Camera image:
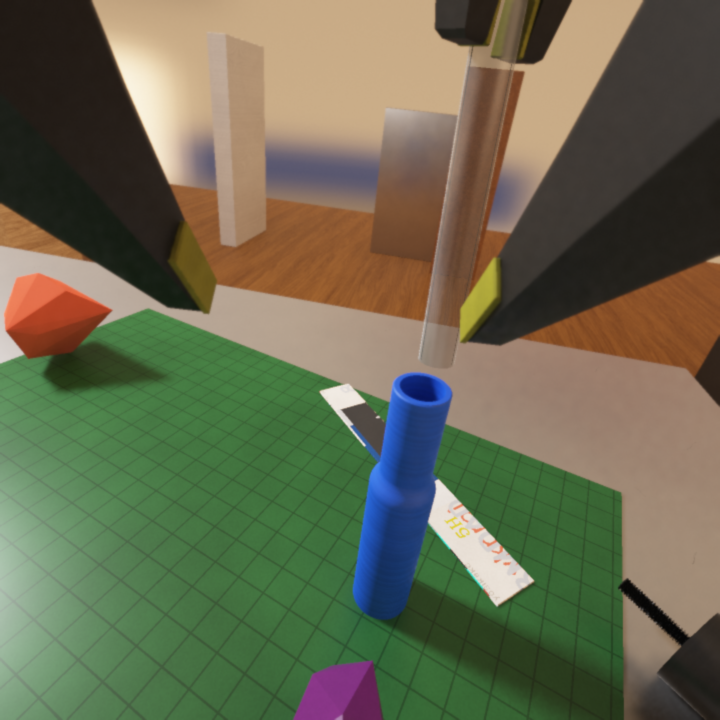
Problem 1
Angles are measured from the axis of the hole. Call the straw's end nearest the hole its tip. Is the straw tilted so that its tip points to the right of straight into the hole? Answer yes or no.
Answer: yes
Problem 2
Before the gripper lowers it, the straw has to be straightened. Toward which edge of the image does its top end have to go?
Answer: Right
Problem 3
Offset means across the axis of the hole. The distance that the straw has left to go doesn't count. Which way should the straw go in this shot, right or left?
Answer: It should go left.
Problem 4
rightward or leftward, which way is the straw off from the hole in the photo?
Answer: rightward
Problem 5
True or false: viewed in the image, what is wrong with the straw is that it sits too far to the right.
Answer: True
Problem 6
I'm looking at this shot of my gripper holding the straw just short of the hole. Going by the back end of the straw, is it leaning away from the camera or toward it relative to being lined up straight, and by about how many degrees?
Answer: Away from the camera, 5.7°
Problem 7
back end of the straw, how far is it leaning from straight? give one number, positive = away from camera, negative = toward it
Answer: +5.7°
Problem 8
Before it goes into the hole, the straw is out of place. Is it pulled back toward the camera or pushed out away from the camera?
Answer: Pulled back
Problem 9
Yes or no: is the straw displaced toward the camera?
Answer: Yes
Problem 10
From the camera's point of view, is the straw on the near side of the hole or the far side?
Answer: The near side.
